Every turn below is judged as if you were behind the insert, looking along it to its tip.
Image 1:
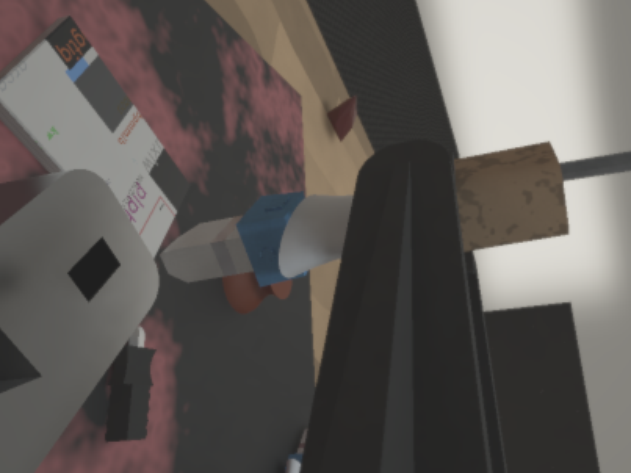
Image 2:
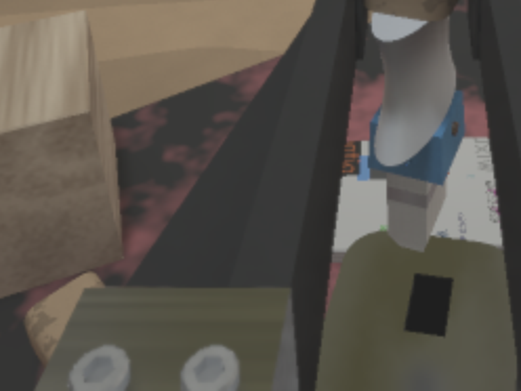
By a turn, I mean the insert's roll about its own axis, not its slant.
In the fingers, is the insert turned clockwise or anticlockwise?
clockwise
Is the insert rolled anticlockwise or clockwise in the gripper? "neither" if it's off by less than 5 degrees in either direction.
clockwise
